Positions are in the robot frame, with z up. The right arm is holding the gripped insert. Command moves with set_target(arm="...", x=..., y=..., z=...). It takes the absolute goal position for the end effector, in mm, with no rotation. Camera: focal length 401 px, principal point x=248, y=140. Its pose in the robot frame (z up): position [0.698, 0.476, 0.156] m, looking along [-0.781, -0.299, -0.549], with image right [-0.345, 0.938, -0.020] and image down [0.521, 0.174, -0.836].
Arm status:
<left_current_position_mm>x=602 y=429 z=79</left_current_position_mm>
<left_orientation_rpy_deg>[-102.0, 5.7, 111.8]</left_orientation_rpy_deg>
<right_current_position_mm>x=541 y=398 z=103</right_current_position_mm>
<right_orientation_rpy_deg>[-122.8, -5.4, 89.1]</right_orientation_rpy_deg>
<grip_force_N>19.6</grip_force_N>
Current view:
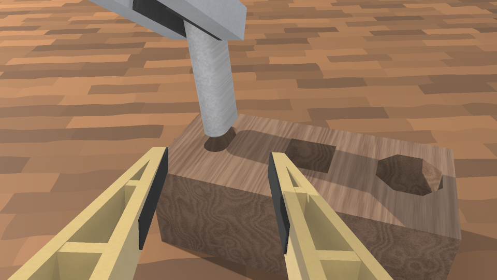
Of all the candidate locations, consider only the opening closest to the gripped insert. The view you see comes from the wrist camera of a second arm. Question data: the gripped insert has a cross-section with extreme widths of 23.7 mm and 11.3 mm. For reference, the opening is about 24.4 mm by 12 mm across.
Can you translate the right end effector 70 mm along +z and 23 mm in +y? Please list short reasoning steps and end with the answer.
Now at x=541 y=398 z=103
Move by x=0 y=23 z=70
x: 541 + 0 = 541
y: 398 + 23 = 421
z: 103 + 70 = 173
Final answer: set_target(arm="right", x=541, y=421, z=173)
